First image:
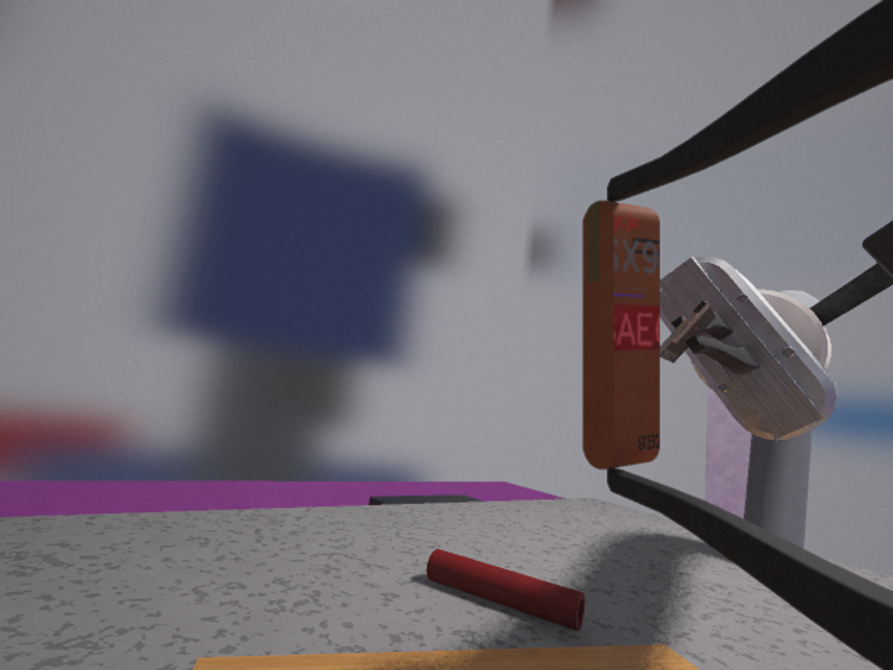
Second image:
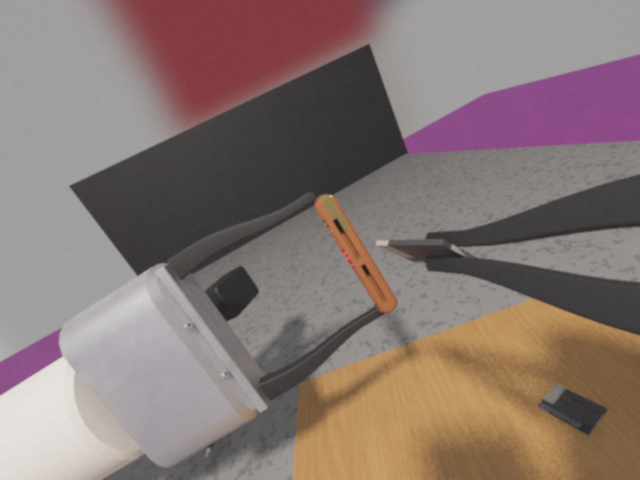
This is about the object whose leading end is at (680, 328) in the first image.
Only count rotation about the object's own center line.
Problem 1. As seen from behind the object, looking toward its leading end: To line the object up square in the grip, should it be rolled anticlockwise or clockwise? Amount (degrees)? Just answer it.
17° anticlockwise

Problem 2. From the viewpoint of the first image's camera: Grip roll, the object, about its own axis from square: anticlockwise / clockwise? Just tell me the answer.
anticlockwise
